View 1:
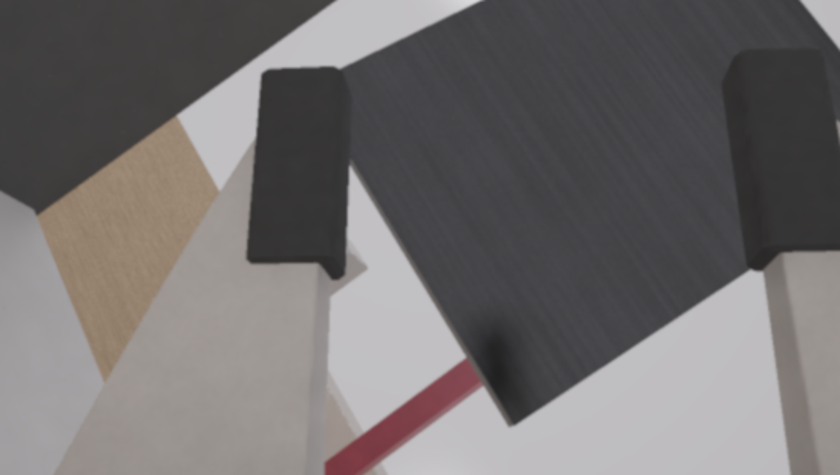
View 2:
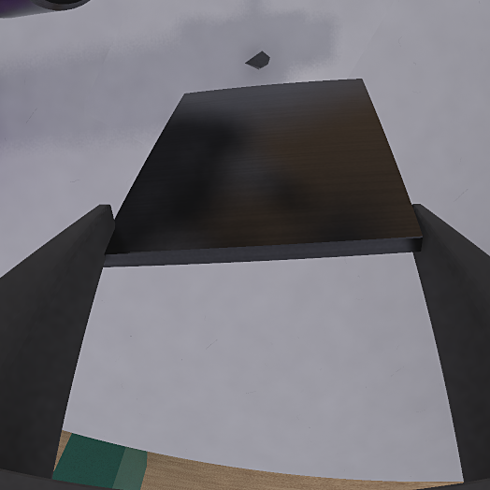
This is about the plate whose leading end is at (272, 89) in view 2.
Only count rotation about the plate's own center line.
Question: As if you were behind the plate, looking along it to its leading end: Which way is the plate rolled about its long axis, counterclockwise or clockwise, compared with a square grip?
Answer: Counterclockwise
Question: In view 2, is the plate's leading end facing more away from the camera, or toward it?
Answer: Away
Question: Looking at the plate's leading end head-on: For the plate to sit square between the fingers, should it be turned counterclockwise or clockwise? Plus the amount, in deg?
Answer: Counterclockwise, 6.3 degrees
